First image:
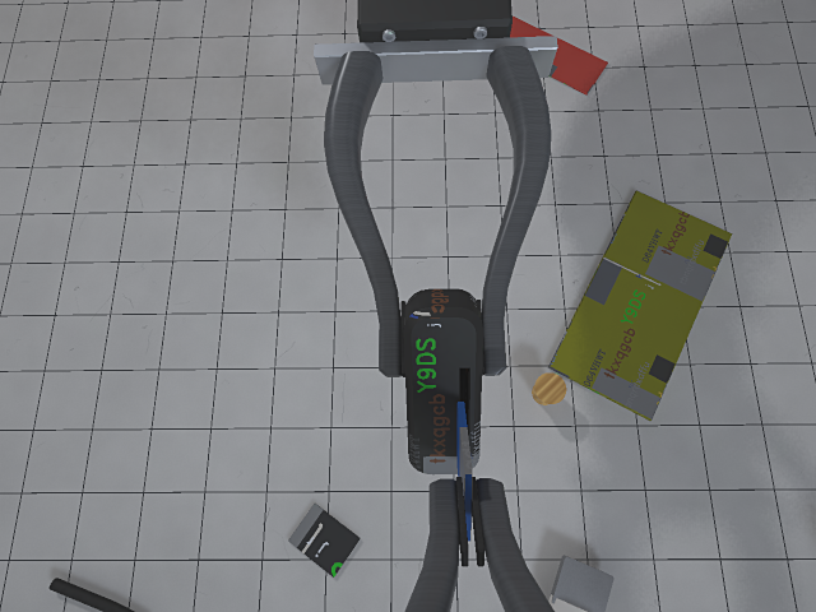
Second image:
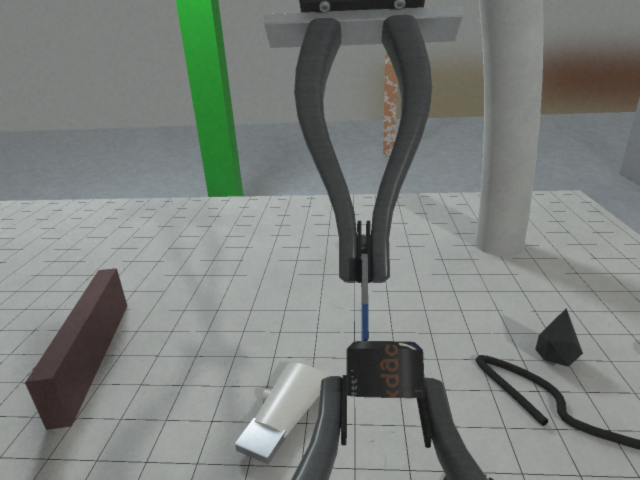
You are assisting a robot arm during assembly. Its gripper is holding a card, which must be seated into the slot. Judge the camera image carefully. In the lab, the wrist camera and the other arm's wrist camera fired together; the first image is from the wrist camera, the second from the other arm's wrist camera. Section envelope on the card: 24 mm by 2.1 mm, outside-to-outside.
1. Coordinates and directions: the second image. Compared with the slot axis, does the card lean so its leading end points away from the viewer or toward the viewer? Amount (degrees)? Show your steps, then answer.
Leading end at (365, 340)
30 mm back along its center line: (364, 265)
If it were straight, that would be at (364, 265)
The difference has a component of 0.0 px away from the viewer
At about 0.53 px/mm, that's 0.0 / 0.53 = 0.0 mm
Its tail end leans asin(0.0 / 30) = 0° that way
So: 0 deg
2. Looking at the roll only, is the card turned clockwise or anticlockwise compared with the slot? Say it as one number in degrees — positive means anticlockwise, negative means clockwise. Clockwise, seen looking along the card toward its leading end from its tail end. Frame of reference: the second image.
0
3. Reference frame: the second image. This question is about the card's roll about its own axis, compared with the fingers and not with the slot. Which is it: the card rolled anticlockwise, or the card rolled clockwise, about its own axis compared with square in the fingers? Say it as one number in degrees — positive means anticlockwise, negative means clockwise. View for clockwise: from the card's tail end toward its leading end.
0
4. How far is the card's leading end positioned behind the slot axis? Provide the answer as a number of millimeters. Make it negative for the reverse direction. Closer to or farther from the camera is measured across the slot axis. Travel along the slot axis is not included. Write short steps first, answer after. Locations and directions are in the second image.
The second image: leading end at (365, 340), slot at (362, 345)
The first image: leading end at (460, 433), slot at (464, 402)
Let g be the gap along the axis, d the offset away from the second image's camera, and s the offset to the right in the second image
s ≈ 1.0 mm
In the second image it looks 1.6 mm out along the axis: 1.0 g - 0.04 d = 1.6
In the first image it looks 9.2 mm out along the axis: 0.57 g + 0.81 d - 0.11 s = 9.2
Solving: g = 2.0 mm, d = 10.1 mm
So: 10.1
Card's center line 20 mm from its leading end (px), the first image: (464, 477)
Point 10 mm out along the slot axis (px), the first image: (466, 422)
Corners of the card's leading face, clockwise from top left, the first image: (457, 401), (464, 401), (463, 463), (456, 463)
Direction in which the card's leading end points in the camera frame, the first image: [0.02, -0.42, 0.91]
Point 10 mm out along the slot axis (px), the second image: (362, 317)
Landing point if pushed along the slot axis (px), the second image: (365, 346)
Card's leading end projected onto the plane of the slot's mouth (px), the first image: (460, 429)
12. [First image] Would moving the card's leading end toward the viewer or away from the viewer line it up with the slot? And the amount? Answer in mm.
Toward, 9.8 mm
